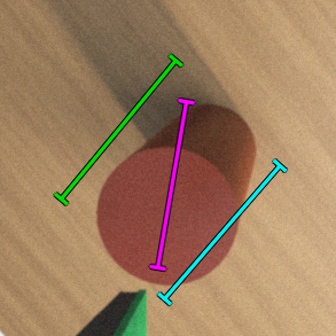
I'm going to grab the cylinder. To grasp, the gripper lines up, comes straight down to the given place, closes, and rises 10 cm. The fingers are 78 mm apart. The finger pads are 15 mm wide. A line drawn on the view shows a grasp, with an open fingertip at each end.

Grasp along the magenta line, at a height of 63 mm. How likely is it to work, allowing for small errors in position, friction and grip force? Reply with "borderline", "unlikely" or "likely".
likely
